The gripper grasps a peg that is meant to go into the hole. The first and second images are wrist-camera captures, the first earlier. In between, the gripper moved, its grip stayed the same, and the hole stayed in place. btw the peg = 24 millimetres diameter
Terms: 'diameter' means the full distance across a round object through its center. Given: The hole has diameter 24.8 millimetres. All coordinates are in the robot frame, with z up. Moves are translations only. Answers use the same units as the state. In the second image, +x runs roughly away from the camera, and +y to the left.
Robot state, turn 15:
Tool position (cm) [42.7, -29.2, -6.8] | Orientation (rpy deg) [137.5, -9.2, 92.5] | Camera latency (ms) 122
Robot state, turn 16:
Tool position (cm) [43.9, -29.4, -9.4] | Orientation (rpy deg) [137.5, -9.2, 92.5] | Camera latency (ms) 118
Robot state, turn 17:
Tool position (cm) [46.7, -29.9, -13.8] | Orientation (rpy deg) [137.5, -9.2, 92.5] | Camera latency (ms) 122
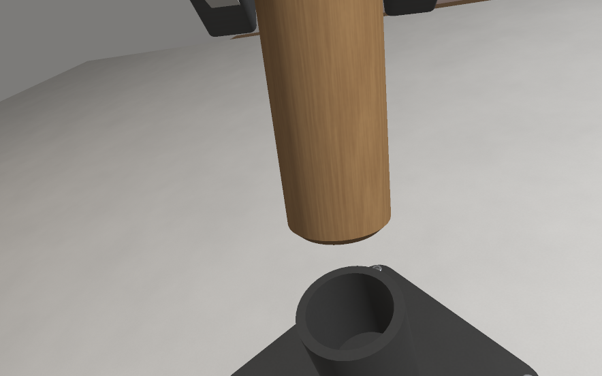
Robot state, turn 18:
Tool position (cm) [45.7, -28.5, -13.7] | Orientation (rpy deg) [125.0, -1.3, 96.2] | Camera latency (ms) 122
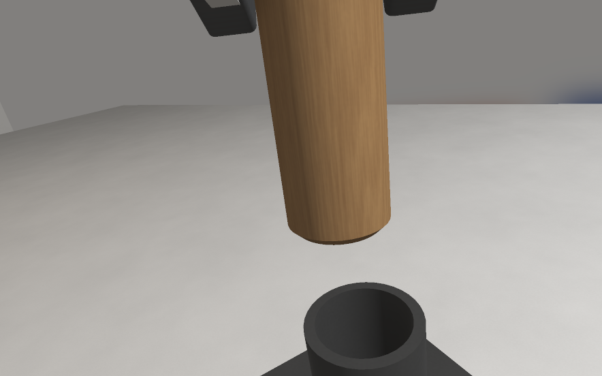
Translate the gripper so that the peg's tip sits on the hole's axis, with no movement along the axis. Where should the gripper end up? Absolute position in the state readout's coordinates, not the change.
[45.3, -28.9, -13.7]
